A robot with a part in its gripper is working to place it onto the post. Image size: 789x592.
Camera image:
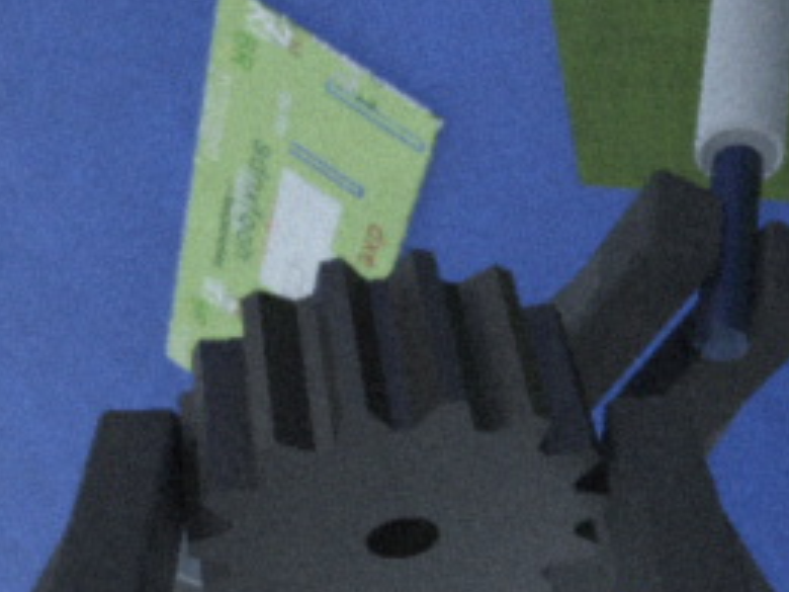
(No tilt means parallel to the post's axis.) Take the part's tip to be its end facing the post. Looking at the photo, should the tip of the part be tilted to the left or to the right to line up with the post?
To the right.
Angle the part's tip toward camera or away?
toward
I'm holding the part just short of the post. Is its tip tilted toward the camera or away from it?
Away from the camera.
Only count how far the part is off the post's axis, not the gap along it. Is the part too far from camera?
Yes
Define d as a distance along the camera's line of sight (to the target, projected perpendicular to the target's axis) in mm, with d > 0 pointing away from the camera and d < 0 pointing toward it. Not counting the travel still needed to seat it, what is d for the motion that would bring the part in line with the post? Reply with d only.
-6.4
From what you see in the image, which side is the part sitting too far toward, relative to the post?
The left
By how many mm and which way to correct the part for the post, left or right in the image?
32.3 mm right
